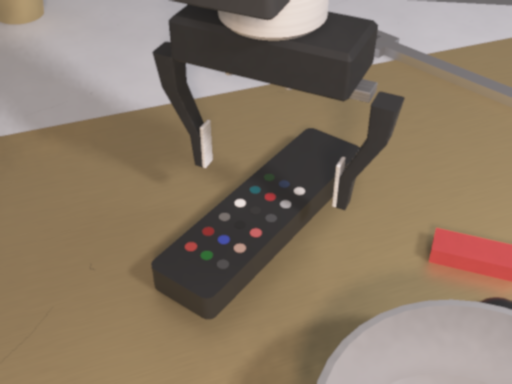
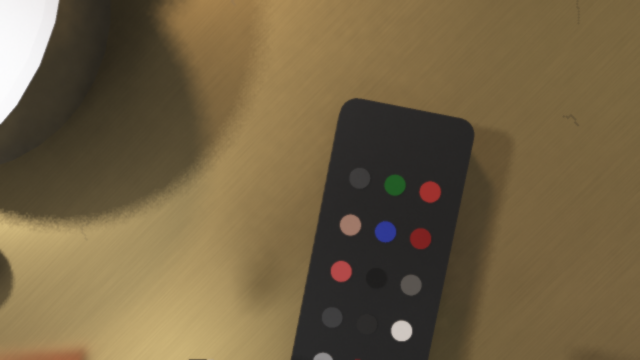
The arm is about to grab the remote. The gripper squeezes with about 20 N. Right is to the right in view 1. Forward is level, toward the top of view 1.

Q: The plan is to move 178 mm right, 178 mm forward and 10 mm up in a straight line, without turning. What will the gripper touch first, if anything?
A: Nothing
